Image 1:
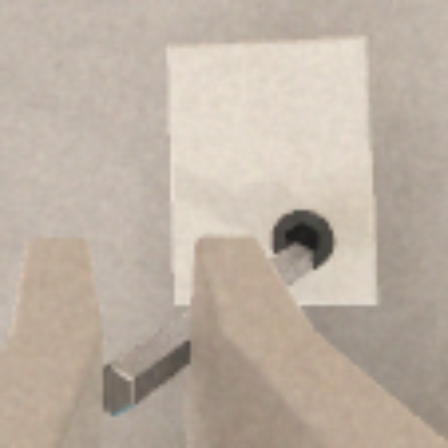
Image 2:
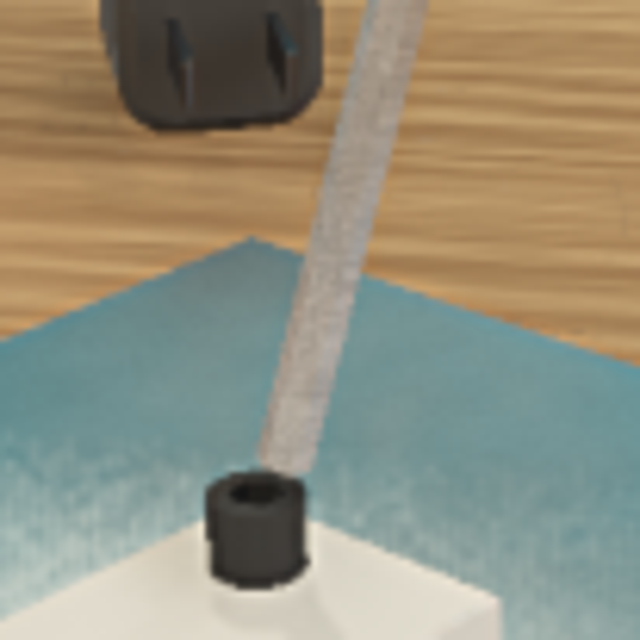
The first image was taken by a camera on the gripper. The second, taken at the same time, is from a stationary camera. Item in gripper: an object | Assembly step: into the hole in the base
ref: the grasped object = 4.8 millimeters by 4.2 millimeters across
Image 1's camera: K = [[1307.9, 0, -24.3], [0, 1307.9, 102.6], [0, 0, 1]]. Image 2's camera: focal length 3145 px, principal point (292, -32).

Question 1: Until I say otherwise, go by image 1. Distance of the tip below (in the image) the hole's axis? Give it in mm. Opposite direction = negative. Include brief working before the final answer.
Tip at (297, 259), hole at (302, 240)
Gap along the axis ≈ 1.9 mm
Pushed straight in, it lands at (297, 259)
Its miss has a component of 18.8 px toward the bottom of the picture
Scale that way ≈ 7.19 px/mm
Offset = 18.8 / 7.19 = 2.6 mm
Final answer: 2.6
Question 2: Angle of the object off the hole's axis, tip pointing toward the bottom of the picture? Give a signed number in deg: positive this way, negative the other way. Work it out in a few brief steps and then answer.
Tip at (297, 259)
50 mm back along its center line: (186, 337)
If it were straight, that would be at (288, 272)
The difference has a component of 67.7 px toward the bottom of the picture
At about 9.8 px/mm, that's 67.7 / 9.8 = 6.9 mm
Its tail end leans asin(6.9 / 50) = 8° that way, so its tip points toward the top of the picture
Final answer: -8
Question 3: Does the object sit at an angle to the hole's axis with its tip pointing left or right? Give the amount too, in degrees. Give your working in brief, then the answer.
Tip at (297, 259)
50 mm back along its center line: (186, 337)
If it were straight, that would be at (288, 272)
The difference has a component of 104.3 px left
At about 9.88 px/mm, that's 104.3 / 9.88 = 10.6 mm
Its tail end leans asin(10.6 / 50) = 12° that way, so its tip points right
Final answer: Right, 12°
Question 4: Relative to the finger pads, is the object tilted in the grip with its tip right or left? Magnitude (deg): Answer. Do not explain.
Right, 26°
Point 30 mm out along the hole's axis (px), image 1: (299, 243)
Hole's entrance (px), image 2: (255, 492)
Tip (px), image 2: (283, 464)
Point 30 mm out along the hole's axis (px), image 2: (242, 158)
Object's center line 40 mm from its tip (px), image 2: (390, 33)
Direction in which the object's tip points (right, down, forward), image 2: [-0.22, 0.92, 0.34]
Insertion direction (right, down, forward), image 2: [0.03, 0.96, 0.29]
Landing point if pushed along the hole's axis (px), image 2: (283, 484)
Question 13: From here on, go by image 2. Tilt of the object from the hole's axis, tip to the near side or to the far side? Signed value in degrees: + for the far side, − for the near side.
3
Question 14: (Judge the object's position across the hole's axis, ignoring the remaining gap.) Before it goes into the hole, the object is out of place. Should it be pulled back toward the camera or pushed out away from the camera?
Pulled back
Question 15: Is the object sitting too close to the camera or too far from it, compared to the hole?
Too far
